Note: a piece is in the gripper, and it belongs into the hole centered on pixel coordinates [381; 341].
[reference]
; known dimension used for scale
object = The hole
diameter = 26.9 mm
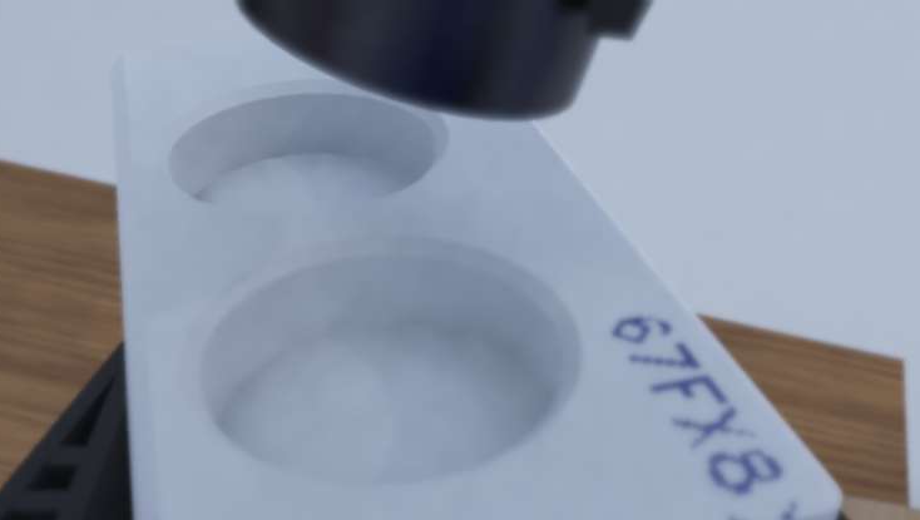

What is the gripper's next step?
Swing the piece's tail end 18° to the left, pivoting on its leading end. Shift the piece 2.9 mm to the left and 13.8 mm toward the viewer. Then push it straight in.
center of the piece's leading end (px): (410, 34)
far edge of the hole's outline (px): (380, 243)
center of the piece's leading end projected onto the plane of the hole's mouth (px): (414, 239)
